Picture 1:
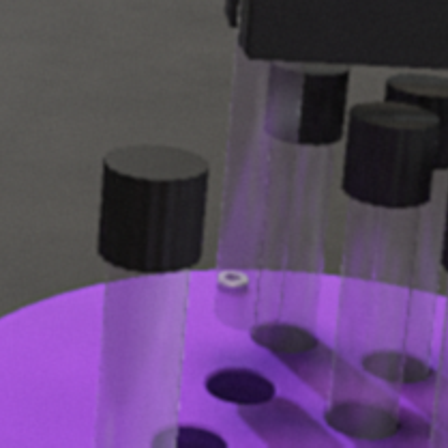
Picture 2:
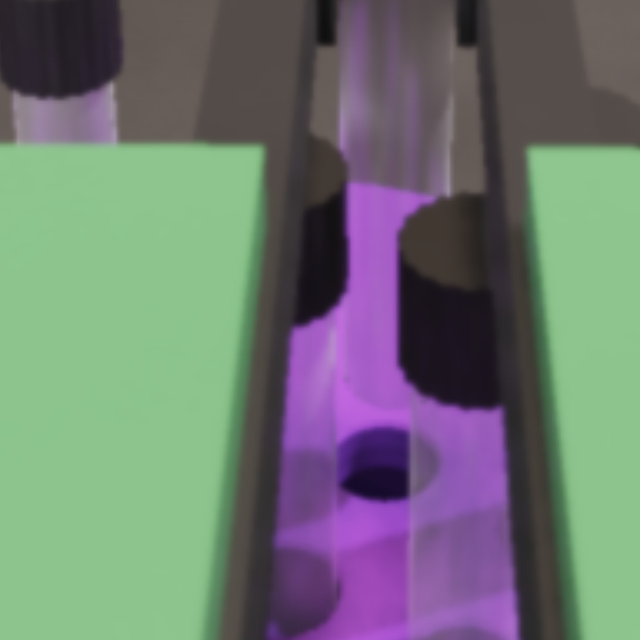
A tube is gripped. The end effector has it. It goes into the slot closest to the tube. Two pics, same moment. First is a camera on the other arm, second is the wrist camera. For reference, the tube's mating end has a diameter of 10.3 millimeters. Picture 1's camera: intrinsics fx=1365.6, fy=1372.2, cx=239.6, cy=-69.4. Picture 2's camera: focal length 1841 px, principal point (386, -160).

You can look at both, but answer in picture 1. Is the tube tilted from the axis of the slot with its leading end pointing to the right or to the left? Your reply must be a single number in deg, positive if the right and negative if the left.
0
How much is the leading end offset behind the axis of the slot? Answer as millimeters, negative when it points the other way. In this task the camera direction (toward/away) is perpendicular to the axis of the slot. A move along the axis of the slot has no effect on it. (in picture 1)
1
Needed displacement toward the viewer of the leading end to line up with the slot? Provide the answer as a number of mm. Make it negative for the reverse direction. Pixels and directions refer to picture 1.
1
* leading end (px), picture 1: (246, 317)
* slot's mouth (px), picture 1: (241, 385)
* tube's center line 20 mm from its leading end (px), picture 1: (257, 191)
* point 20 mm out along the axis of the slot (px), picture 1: (252, 260)
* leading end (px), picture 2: (394, 377)
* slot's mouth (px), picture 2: (383, 460)
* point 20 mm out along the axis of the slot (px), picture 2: (384, 300)
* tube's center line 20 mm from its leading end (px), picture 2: (395, 210)
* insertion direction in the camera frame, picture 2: [0.00, 0.91, 0.41]
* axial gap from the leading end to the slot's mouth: 11 mm
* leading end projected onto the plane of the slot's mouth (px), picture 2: (393, 460)
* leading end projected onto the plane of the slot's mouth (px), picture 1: (240, 382)
